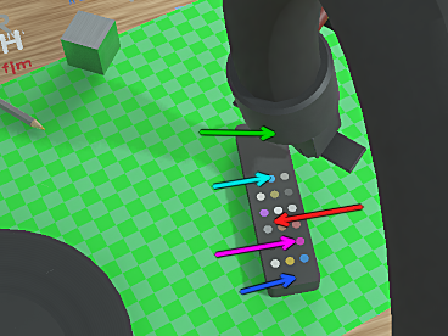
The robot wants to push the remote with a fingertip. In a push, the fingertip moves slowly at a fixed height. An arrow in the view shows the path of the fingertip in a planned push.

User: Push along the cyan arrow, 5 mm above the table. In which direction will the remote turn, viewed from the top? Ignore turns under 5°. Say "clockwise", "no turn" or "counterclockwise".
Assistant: clockwise
